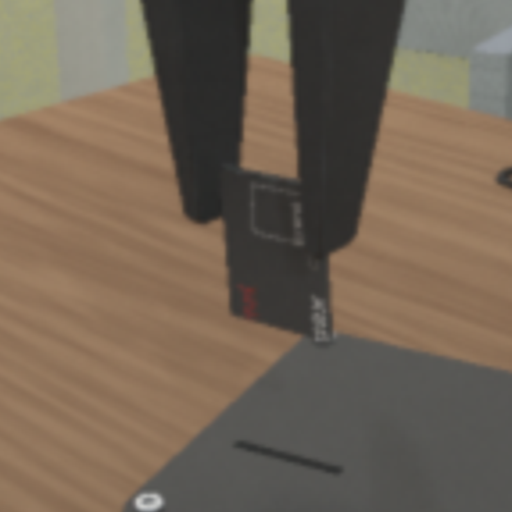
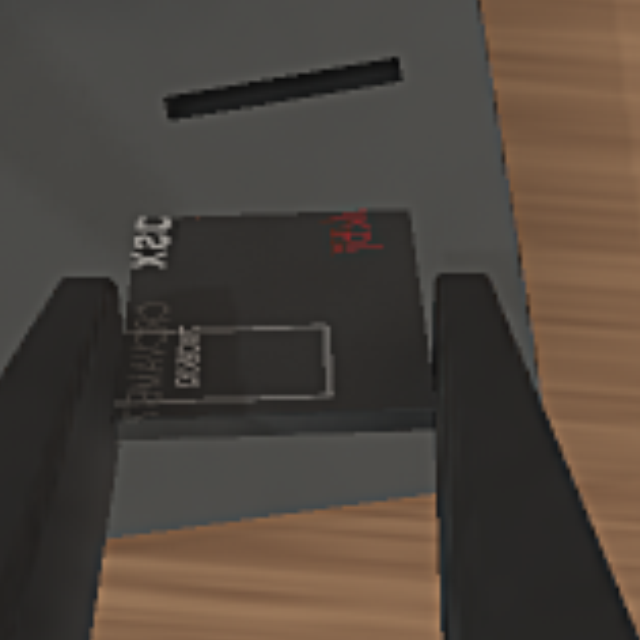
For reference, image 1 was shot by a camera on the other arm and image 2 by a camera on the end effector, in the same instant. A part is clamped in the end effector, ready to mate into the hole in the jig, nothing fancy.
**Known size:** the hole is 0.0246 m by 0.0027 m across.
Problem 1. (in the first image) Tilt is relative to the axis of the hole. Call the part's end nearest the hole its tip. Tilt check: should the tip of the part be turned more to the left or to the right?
left
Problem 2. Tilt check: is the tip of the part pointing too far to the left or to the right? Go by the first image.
right
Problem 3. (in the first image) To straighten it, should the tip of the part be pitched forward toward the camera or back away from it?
The tip should be pitched back away from the camera.
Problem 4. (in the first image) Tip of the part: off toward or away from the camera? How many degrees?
Toward, 2°
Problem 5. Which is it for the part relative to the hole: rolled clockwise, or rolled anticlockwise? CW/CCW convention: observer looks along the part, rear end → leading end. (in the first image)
Clockwise
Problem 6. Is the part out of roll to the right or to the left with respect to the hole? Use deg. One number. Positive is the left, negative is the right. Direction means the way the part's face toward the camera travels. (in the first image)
10
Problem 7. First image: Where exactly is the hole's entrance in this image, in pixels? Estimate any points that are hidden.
[287, 457]
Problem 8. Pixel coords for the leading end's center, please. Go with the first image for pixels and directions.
[280, 327]
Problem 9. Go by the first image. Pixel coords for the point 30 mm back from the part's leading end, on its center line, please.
[271, 185]
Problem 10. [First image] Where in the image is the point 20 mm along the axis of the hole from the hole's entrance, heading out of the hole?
[286, 371]
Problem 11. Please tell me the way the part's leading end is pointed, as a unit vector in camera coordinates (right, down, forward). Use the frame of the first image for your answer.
[0.04, 0.95, 0.31]
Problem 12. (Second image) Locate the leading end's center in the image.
[274, 223]
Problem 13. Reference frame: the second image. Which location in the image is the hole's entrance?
[282, 89]
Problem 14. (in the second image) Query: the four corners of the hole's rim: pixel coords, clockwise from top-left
[162, 97], [398, 57], [402, 81], [168, 121]
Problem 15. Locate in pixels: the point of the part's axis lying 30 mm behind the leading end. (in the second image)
[275, 410]
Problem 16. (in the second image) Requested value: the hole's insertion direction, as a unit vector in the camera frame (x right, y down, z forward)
[0.04, -0.55, 0.84]
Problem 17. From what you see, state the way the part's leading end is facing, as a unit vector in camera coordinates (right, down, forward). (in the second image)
[-0.02, -0.54, 0.84]
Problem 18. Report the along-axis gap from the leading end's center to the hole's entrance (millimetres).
30 mm
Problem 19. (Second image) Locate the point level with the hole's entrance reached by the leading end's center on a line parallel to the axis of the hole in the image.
[289, 83]
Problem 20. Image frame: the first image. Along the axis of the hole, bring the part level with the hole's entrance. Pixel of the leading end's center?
[282, 457]
